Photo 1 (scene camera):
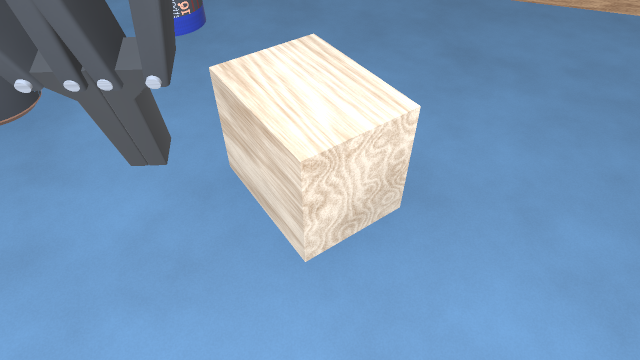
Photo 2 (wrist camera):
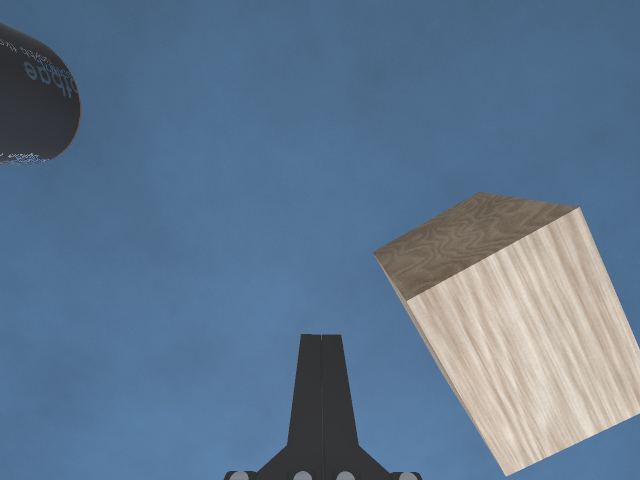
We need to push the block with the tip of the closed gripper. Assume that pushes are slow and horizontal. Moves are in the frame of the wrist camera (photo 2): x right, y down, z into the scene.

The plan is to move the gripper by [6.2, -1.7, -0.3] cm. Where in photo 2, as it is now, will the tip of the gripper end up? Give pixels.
[483, 306]

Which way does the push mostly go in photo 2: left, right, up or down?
right

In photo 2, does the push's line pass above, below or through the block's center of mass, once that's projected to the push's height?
Above it

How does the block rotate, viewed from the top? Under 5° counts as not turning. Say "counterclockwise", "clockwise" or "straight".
clockwise

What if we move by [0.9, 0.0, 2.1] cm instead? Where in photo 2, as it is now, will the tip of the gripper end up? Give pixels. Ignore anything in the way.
[340, 333]

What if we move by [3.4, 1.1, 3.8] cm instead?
[388, 345]

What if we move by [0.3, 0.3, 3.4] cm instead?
[326, 333]

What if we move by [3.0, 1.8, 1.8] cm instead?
[387, 376]
